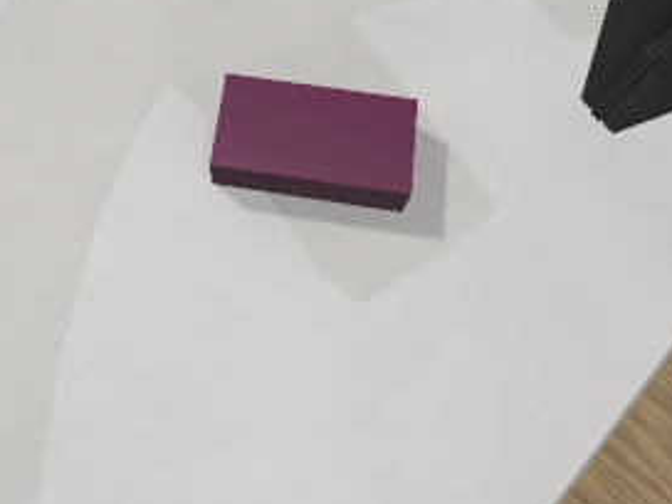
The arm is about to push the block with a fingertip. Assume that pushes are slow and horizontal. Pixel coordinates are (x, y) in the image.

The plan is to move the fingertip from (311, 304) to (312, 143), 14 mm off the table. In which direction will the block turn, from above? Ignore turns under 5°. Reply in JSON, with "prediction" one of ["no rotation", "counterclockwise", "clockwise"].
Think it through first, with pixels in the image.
In the image, it goes mostly up.
The center of mass is at (313, 142).
The push's line passes through the center of mass.
Pushing up, through the center of mass, slides it with almost no turn.
Answer: {"prediction": "no rotation"}
